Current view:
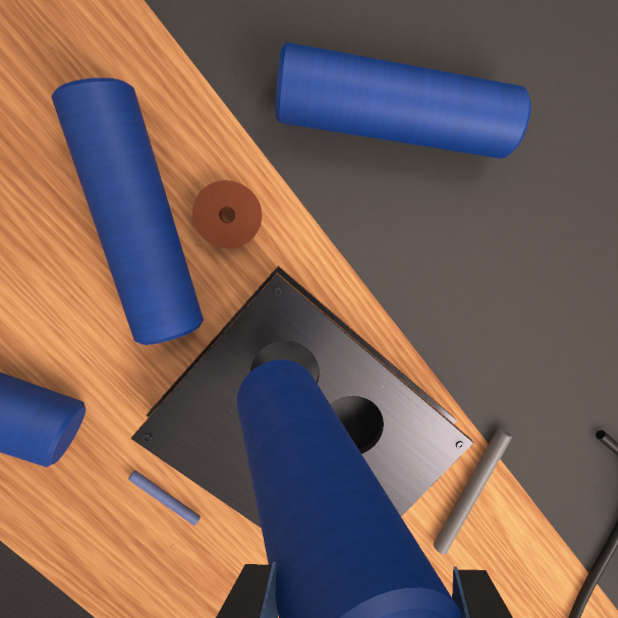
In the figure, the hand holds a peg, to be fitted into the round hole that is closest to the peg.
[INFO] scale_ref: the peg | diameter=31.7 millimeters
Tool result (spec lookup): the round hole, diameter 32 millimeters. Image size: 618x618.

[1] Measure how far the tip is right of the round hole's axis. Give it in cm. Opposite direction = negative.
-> -0.3

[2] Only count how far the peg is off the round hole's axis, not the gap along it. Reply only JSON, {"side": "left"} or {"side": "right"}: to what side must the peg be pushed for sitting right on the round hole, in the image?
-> {"side": "right"}

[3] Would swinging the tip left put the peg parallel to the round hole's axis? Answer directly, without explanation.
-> No

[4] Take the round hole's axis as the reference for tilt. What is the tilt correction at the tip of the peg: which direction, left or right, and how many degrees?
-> Right, 11.4°

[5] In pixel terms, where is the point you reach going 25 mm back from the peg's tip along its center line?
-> [289, 426]

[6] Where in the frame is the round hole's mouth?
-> [284, 373]

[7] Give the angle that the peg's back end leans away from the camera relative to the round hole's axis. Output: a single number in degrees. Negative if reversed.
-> 1.0

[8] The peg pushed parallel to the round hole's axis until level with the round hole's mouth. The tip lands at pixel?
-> [278, 369]

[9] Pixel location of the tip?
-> [276, 395]

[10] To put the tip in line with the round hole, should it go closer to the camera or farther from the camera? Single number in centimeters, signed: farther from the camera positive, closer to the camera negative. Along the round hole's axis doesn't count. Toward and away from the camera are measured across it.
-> 0.2

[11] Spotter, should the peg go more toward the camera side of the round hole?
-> No

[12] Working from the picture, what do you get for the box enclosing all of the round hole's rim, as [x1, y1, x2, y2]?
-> [250, 340, 319, 405]
